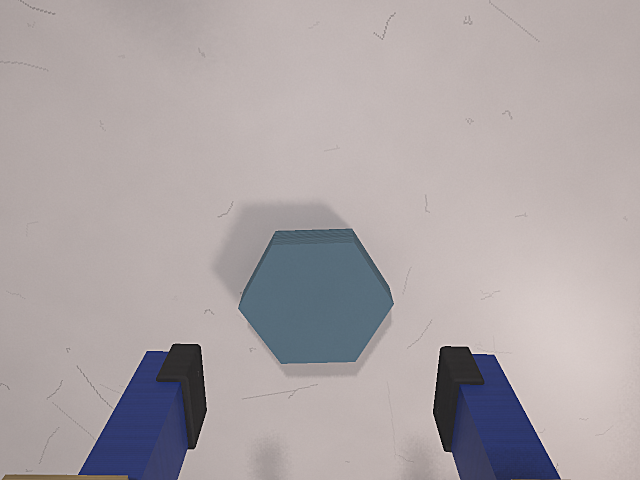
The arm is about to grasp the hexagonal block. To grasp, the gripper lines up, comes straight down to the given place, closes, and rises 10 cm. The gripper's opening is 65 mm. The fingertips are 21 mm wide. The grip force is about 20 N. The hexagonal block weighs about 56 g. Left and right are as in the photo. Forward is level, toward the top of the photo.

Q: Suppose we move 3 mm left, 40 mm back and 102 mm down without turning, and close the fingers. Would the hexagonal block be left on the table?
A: Yes.
